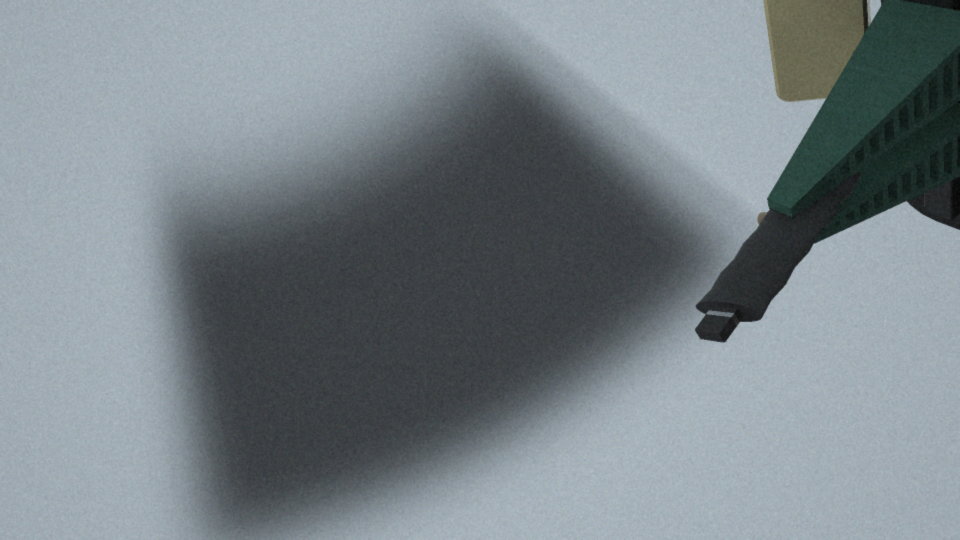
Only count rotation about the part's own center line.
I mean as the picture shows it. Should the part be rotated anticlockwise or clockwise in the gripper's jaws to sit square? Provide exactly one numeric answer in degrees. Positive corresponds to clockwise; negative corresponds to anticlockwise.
+18
